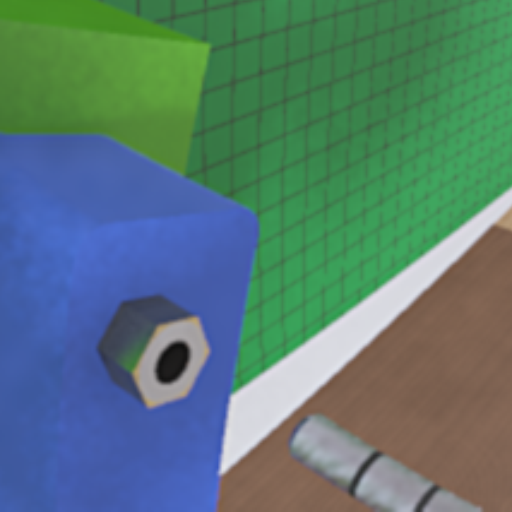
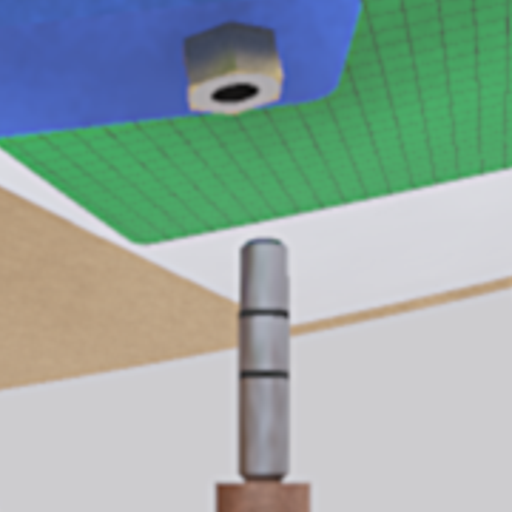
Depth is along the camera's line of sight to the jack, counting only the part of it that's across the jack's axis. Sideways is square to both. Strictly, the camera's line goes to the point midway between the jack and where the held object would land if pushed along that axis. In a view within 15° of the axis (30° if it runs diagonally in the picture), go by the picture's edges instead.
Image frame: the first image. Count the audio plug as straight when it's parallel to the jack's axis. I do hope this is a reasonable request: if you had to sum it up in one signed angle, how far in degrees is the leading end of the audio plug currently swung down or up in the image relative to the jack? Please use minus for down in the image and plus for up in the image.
+5°
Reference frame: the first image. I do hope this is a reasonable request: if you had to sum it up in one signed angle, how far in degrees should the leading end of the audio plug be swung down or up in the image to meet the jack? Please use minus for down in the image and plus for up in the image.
-5°
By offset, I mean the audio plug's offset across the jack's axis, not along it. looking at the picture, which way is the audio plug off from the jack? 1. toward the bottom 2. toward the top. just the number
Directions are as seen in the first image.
2
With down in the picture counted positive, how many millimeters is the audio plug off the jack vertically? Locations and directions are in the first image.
-0.8 mm
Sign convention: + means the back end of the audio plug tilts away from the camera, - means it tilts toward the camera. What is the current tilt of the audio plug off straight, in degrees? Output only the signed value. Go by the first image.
+7
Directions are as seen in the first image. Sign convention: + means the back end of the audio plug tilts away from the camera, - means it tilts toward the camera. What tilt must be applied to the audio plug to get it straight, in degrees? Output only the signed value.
-7
